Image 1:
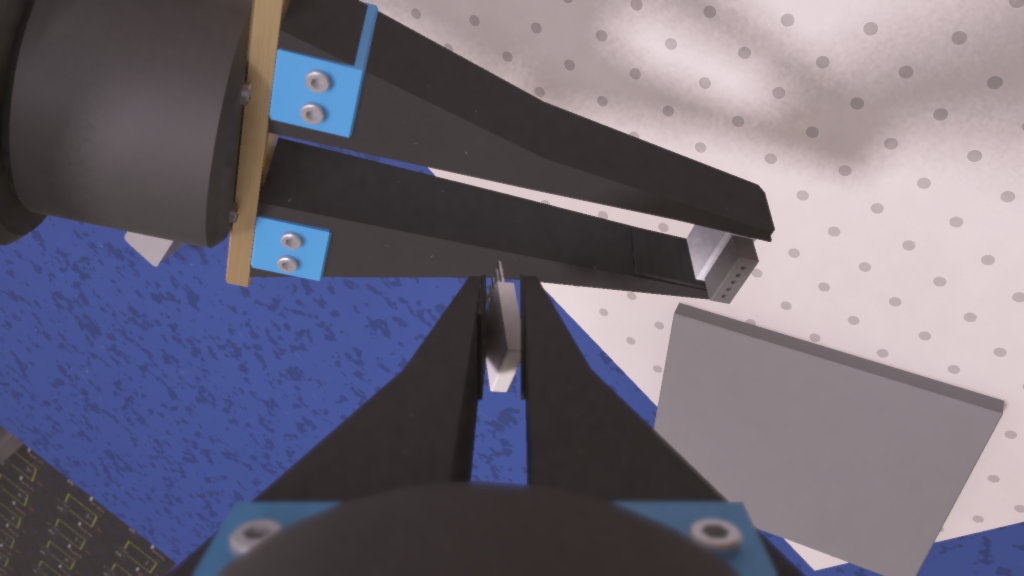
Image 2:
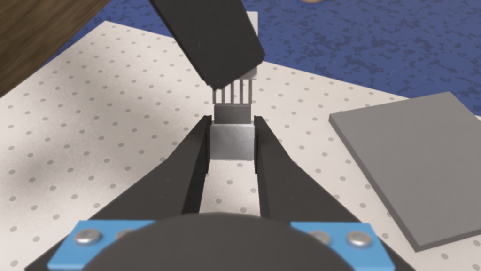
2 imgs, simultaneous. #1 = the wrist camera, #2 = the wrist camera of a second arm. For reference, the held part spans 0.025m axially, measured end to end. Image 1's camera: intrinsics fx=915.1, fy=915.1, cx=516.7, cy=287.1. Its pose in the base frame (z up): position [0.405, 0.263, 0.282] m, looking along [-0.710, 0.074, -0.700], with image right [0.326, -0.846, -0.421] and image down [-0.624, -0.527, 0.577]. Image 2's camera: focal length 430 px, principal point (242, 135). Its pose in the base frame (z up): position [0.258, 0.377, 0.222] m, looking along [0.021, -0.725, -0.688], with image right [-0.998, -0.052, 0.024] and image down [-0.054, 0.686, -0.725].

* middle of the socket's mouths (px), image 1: (734, 282)
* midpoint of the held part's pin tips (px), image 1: (493, 278)
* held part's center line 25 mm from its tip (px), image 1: (507, 372)
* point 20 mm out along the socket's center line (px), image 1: (751, 347)
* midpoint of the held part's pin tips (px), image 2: (232, 104)
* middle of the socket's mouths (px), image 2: (232, 104)
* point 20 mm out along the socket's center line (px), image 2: (233, 56)
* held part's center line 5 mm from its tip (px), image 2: (232, 86)
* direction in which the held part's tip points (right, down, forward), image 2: [0.00, 0.99, 0.17]
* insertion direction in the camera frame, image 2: [-0.01, 0.96, 0.27]
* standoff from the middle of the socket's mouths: 12.1 mm
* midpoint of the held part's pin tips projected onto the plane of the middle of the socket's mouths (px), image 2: (232, 145)
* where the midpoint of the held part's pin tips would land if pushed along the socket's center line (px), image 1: (492, 239)
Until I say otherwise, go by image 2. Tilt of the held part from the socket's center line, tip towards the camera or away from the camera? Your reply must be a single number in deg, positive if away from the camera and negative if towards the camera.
-6
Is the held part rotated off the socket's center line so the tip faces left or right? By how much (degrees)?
0°
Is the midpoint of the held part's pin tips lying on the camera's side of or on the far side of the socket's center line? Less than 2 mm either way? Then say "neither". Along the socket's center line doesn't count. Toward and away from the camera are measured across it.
camera's side
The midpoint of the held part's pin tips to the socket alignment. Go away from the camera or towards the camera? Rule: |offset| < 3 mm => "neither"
away
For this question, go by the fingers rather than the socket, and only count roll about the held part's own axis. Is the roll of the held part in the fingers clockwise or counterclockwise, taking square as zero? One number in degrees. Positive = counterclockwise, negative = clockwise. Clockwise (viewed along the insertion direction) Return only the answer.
-16
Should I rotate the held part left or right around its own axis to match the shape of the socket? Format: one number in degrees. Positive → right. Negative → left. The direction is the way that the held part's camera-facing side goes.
-1
